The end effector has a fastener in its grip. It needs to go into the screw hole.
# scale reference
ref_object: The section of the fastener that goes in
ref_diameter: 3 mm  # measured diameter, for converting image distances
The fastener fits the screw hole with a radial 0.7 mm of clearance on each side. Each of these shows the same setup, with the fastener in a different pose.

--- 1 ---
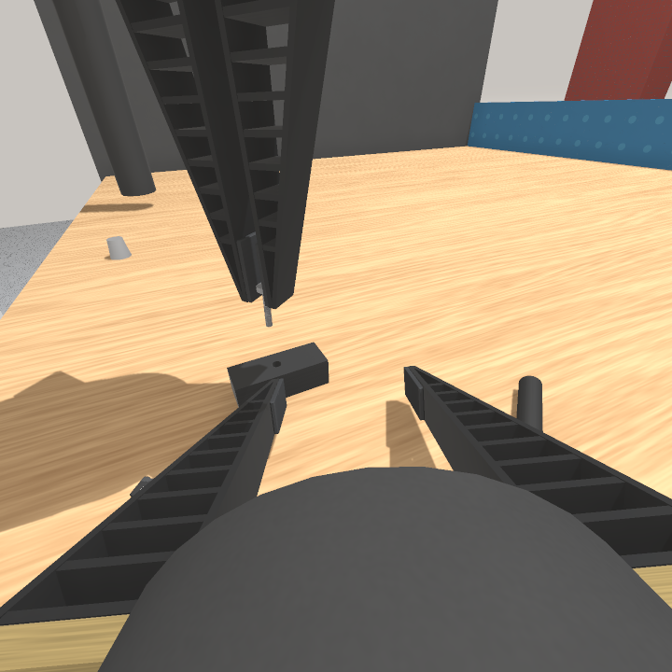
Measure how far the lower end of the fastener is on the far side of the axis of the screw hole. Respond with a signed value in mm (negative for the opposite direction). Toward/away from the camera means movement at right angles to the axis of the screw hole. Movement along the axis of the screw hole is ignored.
-1
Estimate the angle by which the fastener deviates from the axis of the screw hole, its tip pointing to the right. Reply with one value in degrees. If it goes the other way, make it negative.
-2
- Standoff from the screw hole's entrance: 23 mm

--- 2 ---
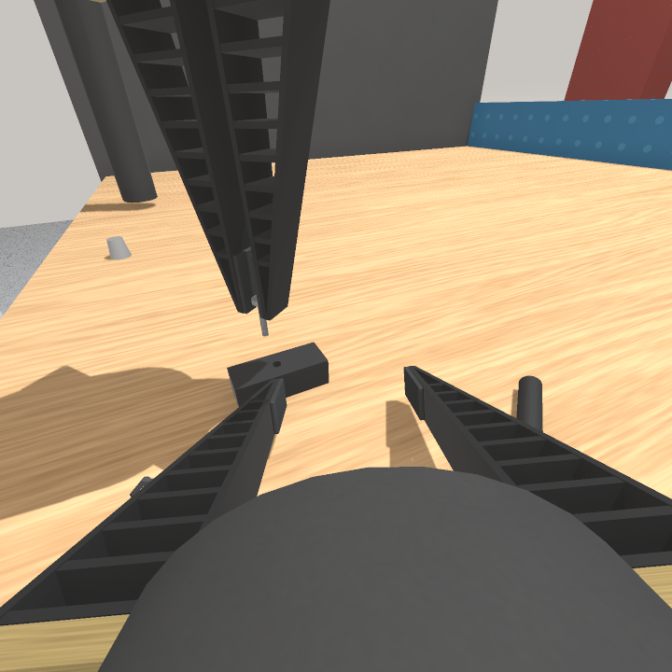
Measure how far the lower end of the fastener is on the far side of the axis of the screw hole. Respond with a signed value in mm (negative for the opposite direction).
3
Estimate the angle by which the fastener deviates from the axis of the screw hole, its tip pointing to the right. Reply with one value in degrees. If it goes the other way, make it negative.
0
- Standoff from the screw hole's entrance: 16 mm

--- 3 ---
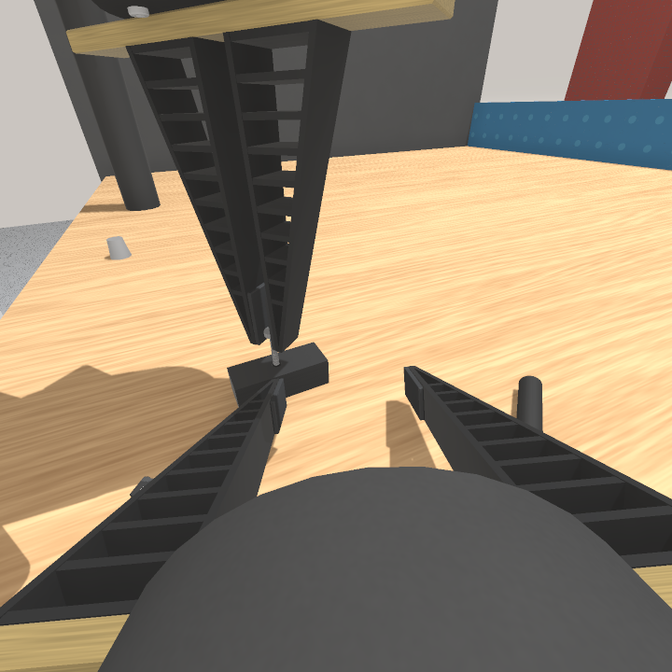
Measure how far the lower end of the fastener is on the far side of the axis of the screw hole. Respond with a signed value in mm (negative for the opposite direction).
0
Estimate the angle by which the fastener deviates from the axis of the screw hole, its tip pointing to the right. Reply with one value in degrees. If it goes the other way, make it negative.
0
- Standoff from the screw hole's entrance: 0 mm

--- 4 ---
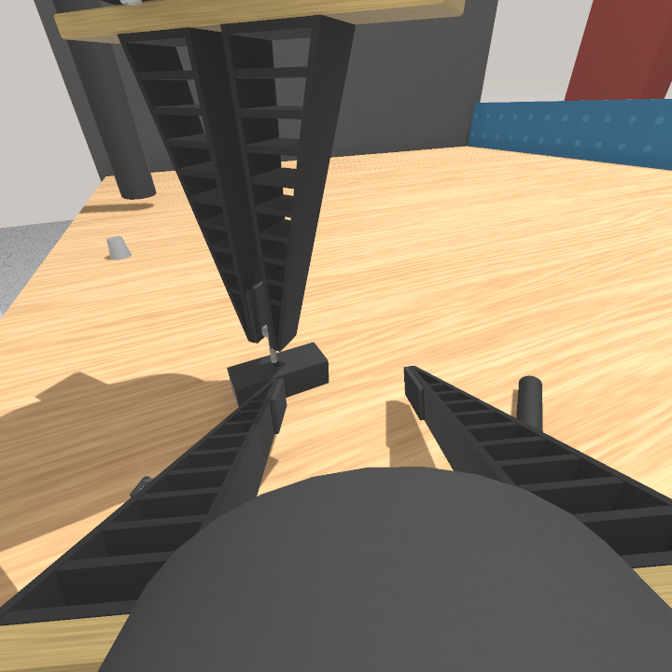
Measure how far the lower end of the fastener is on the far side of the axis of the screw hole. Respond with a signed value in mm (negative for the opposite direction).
0
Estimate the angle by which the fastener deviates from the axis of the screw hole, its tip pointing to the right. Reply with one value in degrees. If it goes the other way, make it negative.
0
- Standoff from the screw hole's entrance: 2 mm

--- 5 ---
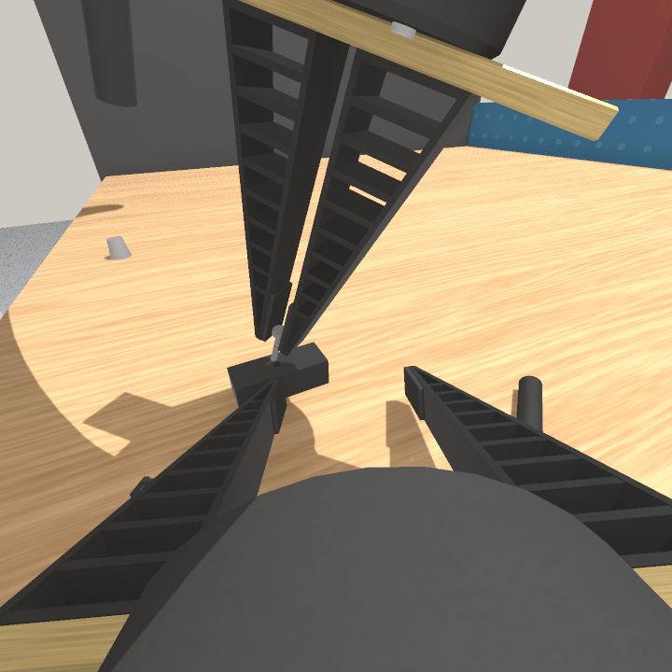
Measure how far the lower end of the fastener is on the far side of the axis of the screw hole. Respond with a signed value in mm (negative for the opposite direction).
0
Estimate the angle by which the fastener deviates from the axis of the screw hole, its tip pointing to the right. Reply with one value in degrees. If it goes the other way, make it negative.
-15
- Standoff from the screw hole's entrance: 3 mm

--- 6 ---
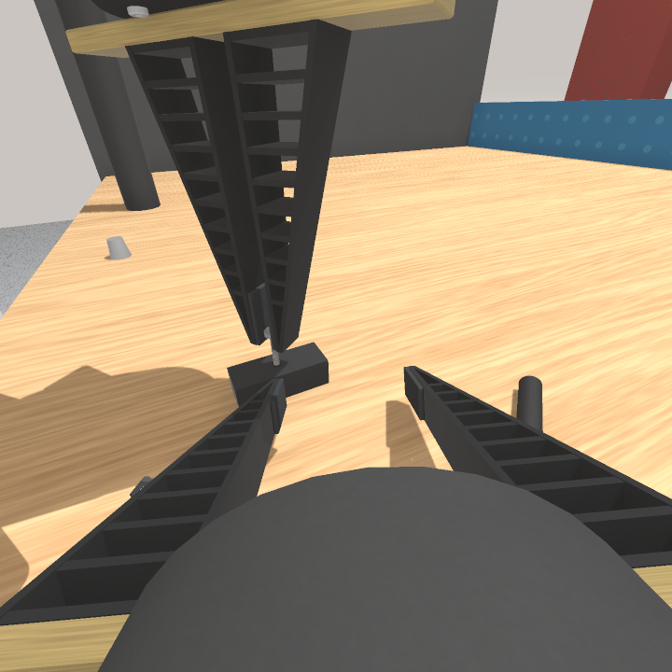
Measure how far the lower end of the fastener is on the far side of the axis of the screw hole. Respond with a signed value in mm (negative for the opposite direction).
0
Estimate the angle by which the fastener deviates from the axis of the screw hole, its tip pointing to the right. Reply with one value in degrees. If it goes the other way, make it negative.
0
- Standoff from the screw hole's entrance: 0 mm
